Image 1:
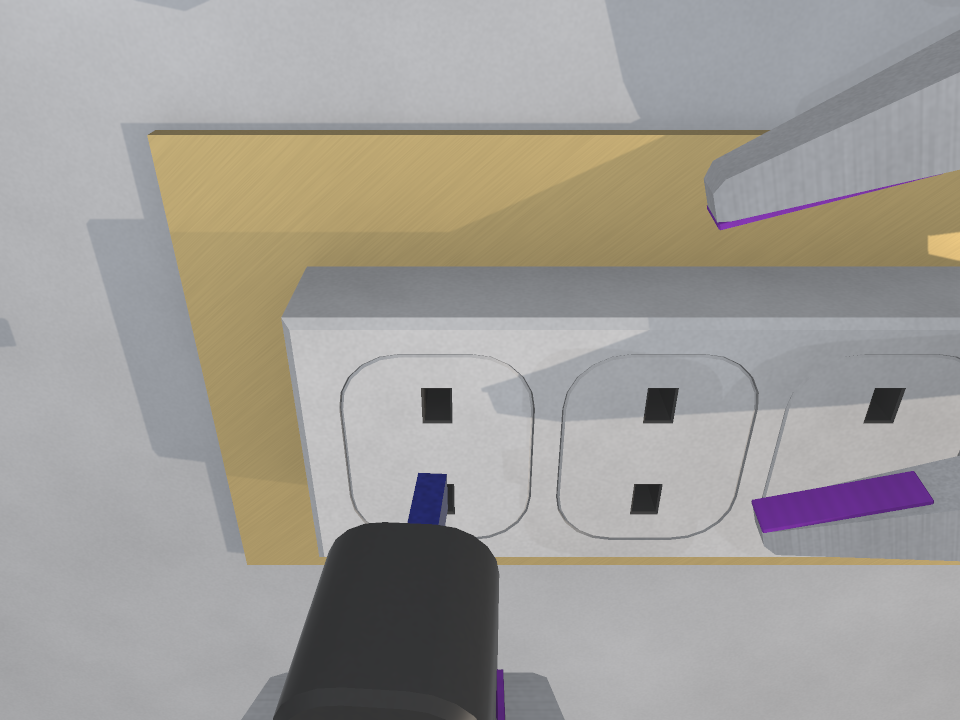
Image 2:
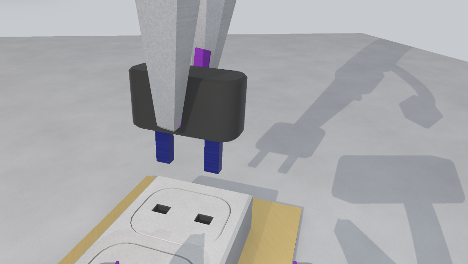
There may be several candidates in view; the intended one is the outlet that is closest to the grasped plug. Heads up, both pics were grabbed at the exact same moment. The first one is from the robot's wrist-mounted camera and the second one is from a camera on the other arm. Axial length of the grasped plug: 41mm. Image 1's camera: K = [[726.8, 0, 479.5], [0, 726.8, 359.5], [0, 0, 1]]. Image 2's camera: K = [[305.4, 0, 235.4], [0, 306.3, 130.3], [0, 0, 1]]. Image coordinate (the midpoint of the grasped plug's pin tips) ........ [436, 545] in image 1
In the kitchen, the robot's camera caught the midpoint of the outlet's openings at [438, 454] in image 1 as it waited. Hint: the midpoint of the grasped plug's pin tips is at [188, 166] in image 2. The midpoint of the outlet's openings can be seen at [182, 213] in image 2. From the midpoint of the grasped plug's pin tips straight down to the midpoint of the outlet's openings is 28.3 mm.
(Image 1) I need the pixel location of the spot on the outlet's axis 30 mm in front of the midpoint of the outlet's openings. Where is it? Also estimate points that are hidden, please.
[429, 579]

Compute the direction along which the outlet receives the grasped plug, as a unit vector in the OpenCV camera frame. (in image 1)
[0.00, -0.52, 0.86]

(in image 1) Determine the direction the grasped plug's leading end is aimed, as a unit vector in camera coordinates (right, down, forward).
[0.07, -0.50, 0.86]

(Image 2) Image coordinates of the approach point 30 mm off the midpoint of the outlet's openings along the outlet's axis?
[178, 159]

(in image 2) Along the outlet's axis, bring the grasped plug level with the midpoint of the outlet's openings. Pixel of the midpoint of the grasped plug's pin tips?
[191, 217]

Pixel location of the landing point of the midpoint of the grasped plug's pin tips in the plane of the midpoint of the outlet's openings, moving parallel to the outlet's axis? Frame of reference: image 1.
[444, 431]

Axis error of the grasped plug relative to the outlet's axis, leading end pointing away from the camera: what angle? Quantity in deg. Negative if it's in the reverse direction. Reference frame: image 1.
0

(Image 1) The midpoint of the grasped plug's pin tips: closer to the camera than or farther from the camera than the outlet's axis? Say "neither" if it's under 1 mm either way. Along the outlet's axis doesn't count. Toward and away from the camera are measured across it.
closer

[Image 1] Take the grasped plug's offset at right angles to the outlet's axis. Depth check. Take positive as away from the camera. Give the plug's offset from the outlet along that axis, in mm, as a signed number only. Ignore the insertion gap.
-5.5

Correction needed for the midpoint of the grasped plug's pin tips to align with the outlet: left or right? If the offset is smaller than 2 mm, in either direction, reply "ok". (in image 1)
ok

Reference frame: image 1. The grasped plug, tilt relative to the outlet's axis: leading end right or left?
right

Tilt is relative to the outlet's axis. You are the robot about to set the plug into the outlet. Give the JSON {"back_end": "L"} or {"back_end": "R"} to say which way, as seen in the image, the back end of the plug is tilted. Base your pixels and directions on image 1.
{"back_end": "L"}

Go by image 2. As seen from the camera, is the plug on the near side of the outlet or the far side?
near

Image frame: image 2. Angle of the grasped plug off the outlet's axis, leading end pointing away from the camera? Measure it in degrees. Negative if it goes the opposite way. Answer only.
-3

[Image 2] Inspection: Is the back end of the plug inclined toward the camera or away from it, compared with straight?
The back end is inclined 3° away from the camera.
